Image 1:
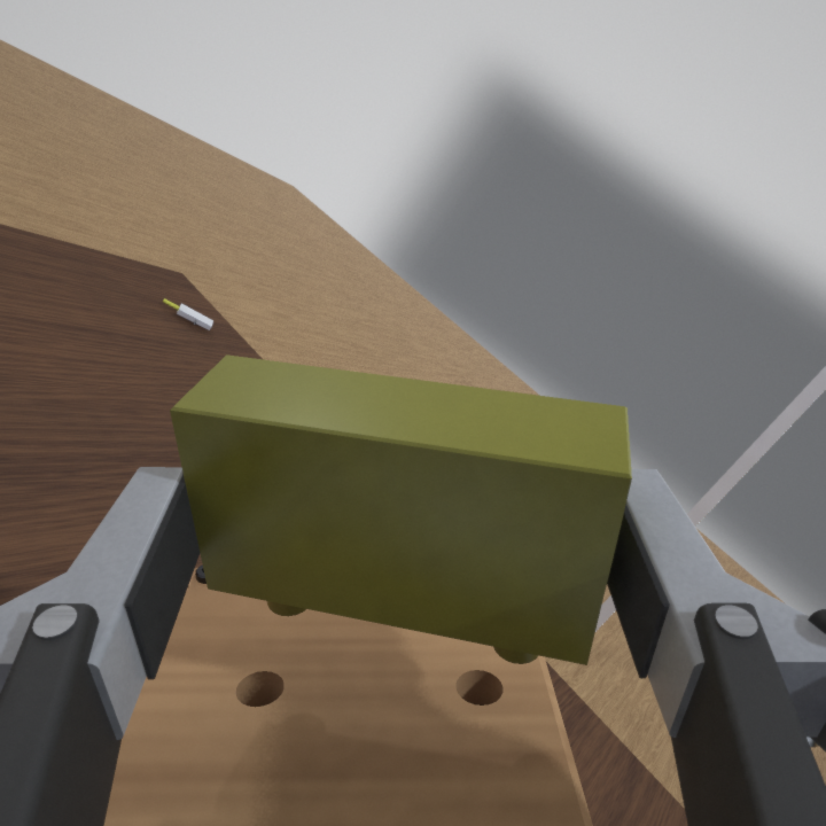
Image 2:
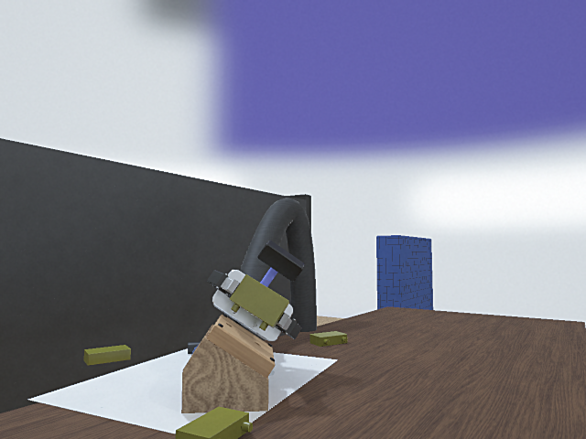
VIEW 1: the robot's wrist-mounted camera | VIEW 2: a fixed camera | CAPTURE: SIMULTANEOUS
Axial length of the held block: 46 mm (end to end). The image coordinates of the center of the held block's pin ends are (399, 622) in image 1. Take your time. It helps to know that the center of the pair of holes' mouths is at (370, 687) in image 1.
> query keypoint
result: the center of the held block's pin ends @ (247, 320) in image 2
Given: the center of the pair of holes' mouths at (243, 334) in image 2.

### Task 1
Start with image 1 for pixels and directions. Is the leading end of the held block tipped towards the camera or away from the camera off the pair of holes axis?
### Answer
Away

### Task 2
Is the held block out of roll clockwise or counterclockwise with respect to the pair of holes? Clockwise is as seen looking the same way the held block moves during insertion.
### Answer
Clockwise

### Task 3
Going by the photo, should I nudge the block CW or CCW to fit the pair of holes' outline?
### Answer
Nudge it 14° CCW.

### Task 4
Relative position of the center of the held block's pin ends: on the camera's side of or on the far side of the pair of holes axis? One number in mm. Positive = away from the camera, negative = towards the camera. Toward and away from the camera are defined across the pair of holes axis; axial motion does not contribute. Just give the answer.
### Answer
-1.7

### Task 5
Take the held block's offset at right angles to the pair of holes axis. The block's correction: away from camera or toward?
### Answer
Away from the camera.

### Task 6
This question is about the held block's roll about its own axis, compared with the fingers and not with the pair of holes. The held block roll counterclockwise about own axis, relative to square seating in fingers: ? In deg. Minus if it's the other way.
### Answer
-14
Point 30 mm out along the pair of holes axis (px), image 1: (368, 554)
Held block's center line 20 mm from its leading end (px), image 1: (400, 539)
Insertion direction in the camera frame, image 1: [-0.01, 0.93, 0.37]
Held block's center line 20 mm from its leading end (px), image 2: (256, 306)
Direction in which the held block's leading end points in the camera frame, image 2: [-0.53, 0.80, -0.30]
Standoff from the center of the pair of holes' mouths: 16.8 mm
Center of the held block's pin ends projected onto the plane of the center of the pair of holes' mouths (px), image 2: (239, 331)
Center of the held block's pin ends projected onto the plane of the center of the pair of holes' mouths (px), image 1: (399, 694)
